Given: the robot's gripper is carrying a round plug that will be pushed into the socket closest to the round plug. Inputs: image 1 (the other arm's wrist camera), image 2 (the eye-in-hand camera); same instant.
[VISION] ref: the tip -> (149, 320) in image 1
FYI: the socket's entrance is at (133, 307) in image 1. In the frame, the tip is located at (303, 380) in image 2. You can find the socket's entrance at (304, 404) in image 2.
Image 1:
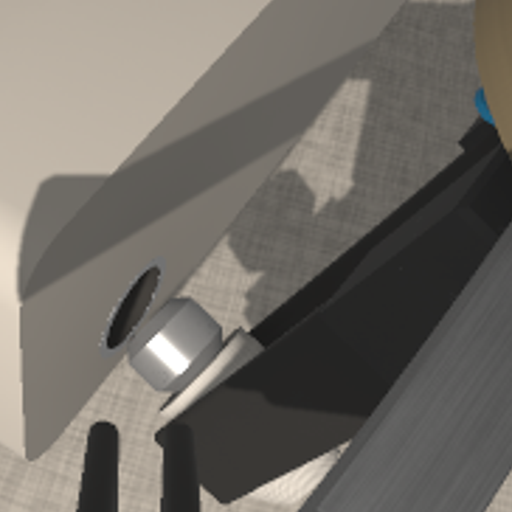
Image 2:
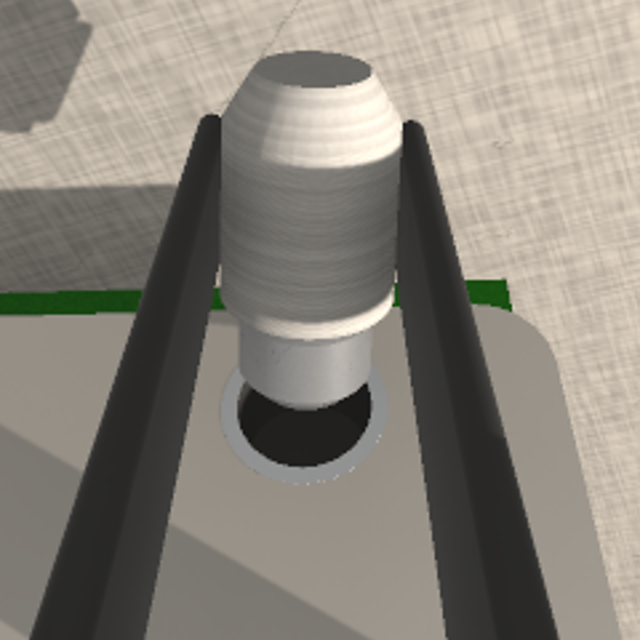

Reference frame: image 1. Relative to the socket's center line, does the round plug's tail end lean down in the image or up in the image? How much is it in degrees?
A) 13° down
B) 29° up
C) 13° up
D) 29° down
A
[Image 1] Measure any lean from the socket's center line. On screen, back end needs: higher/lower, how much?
Higher, 13°
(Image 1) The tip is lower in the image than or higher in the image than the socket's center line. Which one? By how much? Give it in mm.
0.6 mm lower
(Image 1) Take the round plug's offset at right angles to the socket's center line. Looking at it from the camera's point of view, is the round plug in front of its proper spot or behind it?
behind
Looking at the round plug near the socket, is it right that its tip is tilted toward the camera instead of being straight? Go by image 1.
Yes
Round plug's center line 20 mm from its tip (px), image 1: (221, 389)
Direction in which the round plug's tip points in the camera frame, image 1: [-0.72, -0.69, 0.05]
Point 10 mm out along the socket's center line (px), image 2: (300, 358)
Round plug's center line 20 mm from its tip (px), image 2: (307, 249)
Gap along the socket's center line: 4.0 mm
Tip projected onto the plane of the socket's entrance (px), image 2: (305, 398)
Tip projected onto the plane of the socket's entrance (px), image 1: (132, 311)
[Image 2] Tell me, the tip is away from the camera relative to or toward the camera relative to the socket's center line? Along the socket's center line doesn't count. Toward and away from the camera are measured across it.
Away
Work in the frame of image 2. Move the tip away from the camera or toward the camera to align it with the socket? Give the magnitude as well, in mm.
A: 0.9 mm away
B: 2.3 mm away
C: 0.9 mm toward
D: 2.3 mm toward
C
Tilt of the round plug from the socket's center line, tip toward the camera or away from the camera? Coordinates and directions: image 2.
Toward
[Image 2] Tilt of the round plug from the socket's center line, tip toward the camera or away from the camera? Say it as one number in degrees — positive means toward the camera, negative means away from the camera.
18
